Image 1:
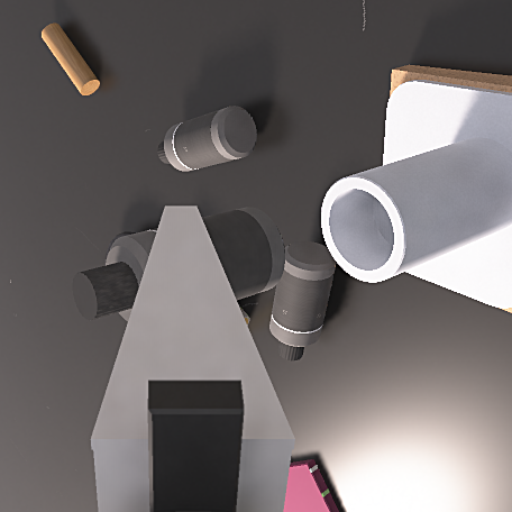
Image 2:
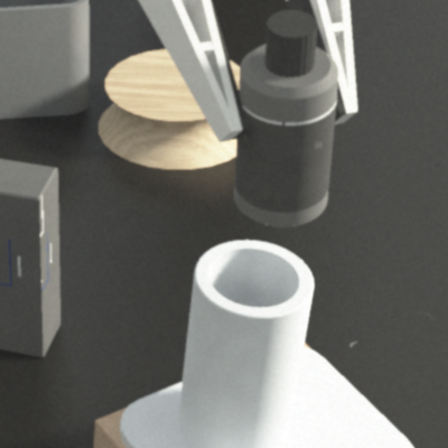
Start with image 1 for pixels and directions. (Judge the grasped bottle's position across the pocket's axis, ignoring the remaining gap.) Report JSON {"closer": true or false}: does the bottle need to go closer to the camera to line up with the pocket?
{"closer": true}
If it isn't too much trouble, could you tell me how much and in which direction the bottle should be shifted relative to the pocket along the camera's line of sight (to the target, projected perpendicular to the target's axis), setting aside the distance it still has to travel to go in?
5.8 mm toward the camera
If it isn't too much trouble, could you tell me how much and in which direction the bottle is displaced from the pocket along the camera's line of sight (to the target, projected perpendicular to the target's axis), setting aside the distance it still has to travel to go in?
5.8 mm away from the camera
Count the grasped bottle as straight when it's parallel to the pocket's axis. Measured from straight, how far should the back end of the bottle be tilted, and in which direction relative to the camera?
3°, away from the camera
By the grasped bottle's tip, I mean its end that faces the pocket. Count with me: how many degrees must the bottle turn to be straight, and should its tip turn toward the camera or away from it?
3 degrees, toward the camera.
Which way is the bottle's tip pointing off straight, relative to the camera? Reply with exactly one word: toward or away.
away
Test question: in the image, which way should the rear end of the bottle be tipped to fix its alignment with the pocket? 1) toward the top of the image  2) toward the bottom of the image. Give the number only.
2
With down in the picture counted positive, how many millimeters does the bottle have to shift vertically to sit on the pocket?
5.1 mm
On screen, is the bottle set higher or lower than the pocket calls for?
higher
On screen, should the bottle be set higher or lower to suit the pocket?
lower
